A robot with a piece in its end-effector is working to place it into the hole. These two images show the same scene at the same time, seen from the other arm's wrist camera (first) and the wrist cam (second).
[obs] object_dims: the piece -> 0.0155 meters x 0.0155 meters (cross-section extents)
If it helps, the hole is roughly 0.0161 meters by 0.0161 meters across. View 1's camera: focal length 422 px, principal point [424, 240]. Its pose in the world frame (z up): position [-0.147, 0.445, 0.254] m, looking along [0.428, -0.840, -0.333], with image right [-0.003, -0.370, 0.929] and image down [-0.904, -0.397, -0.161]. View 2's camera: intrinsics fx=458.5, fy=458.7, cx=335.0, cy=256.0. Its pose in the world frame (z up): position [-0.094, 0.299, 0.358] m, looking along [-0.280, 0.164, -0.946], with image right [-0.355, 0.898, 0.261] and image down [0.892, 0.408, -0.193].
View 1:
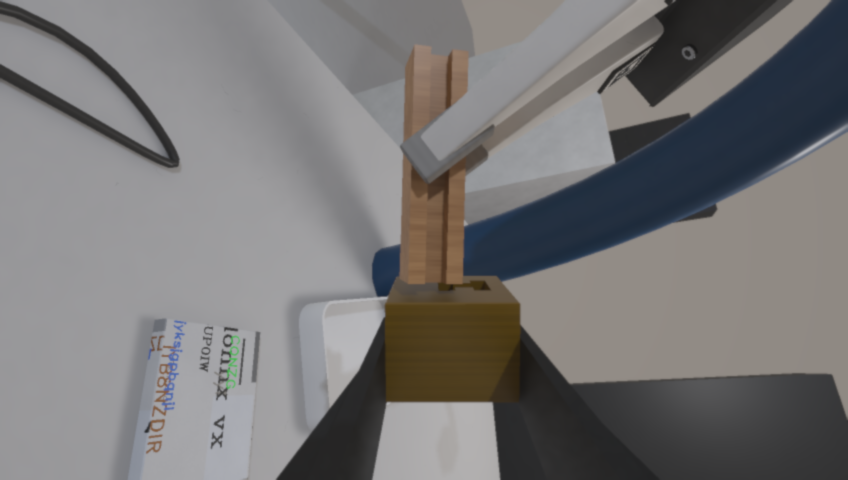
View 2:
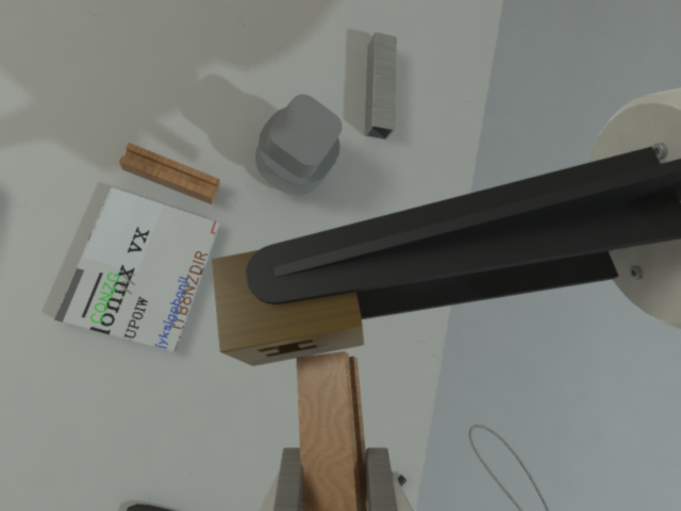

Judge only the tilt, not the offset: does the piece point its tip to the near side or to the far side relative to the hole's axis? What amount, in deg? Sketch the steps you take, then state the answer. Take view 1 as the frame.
Tip at [429, 281]
50 mm back along its center line: [434, 112]
If it were straight, that would be at [428, 108]
The difference has a component of 3.7 px to the far side
At about 0.73 px/mm, that's 3.7 / 0.73 = 5.1 mm
Its back end leans asin(5.1 / 50) = 6° that way, so its tip points to the near side
Final answer: 6° to the near side

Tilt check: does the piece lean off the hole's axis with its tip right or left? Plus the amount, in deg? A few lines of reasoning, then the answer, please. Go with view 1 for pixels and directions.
Tip at [429, 281]
50 mm back along its center line: [434, 112]
If it were straight, that would be at [428, 108]
The difference has a component of 4.8 px right
At about 3.44 px/mm, that's 4.8 / 3.44 = 1.4 mm
Its back end leans asin(1.4 / 50) = 2° that way, so its tip points left
Final answer: 2° left

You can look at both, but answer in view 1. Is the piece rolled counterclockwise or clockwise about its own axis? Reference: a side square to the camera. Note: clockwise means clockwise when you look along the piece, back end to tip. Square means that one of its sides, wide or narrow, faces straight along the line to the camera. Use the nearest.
Counterclockwise

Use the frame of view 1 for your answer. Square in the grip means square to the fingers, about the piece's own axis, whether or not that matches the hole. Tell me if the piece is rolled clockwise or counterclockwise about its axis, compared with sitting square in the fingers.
Counterclockwise

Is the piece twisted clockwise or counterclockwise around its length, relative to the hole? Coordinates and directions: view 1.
Counterclockwise

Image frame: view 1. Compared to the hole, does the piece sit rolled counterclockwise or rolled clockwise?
Counterclockwise

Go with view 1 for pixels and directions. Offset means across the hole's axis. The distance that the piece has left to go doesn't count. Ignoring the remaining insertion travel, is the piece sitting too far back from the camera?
No.

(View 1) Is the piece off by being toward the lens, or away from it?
Toward the lens, 10.9 mm.

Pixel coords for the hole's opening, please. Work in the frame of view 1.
[462, 285]

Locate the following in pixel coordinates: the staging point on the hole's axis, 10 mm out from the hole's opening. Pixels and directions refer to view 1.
[462, 254]

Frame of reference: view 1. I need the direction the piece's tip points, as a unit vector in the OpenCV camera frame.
[-0.03, 1.00, 0.00]

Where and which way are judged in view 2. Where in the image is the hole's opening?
[288, 348]

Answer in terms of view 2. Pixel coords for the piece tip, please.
[327, 357]

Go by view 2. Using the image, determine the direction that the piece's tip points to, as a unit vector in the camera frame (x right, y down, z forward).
[-0.07, -0.93, 0.36]

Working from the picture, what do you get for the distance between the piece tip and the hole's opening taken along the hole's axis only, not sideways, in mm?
3.4

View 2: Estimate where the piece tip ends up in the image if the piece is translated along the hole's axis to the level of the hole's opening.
[326, 347]

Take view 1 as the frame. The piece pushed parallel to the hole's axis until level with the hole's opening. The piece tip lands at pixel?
[429, 292]

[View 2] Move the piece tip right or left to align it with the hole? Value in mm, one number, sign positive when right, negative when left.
-11.5

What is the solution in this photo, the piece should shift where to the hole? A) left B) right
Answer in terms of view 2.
A
